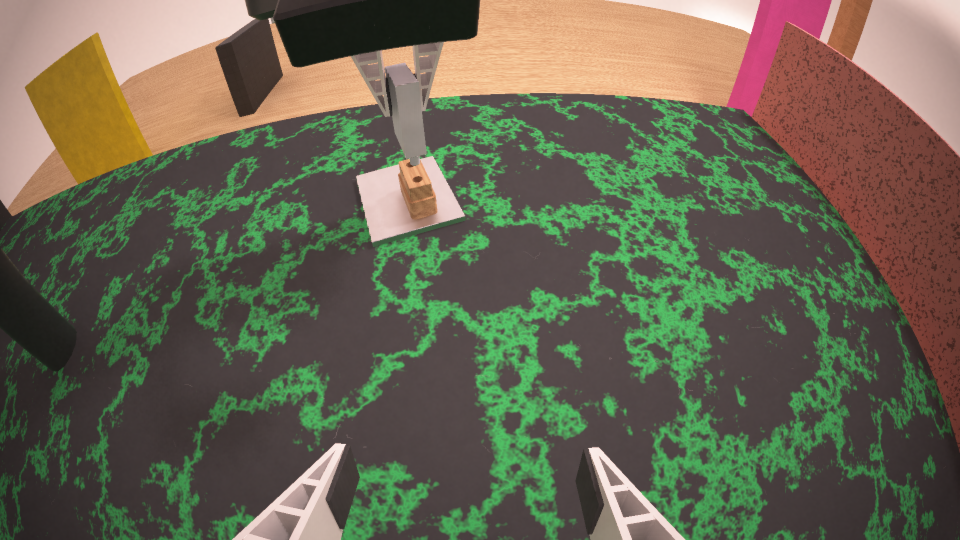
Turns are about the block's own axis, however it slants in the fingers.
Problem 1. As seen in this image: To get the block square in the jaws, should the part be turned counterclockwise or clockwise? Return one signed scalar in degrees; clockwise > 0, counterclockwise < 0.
9
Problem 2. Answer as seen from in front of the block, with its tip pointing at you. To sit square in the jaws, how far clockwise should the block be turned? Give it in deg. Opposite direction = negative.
-9
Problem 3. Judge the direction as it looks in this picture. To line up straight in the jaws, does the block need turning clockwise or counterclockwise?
Clockwise
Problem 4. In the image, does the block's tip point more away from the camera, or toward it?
Away
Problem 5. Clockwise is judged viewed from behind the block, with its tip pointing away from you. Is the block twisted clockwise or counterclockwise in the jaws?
Counterclockwise
